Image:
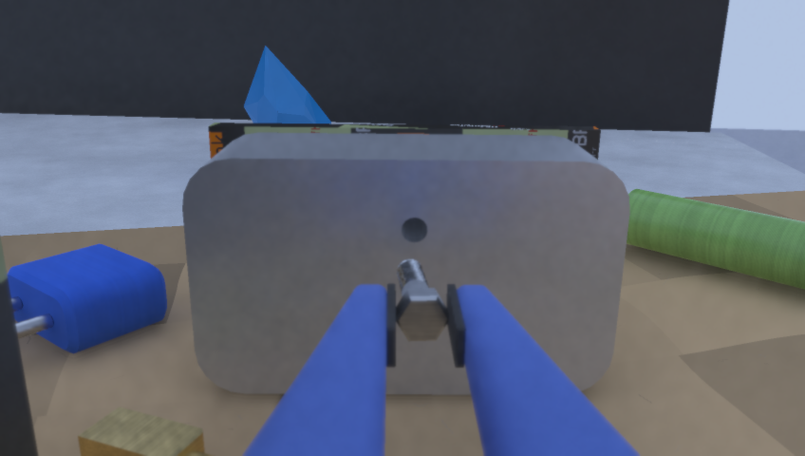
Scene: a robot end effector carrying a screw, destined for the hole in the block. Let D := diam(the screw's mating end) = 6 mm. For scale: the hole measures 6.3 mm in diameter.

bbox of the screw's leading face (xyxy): [397, 258, 422, 282]
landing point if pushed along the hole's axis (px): x=408, y=254
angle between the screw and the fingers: 4.5°

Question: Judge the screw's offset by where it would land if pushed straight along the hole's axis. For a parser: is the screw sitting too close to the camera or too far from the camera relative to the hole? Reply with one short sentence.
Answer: It is too far from the camera.

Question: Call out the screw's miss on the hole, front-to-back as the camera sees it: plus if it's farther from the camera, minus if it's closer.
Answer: +6.1 mm
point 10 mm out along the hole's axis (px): x=415, y=243
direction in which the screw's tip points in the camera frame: [-0.09, -0.30, 0.95]
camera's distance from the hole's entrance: 16.6 cm
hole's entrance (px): x=414, y=230

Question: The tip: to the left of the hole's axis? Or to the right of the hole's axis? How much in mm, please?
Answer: left, 1.9 mm

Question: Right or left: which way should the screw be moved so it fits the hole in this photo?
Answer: right
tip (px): x=409, y=270

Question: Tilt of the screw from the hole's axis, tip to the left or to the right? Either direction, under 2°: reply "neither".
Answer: left

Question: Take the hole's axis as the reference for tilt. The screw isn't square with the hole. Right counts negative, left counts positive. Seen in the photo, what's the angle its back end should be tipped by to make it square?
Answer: 4.3°
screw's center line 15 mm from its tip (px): x=416, y=296
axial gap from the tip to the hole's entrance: 10.7 mm
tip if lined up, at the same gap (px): x=415, y=244
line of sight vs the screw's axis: 21.9°
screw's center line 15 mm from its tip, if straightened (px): x=411, y=297
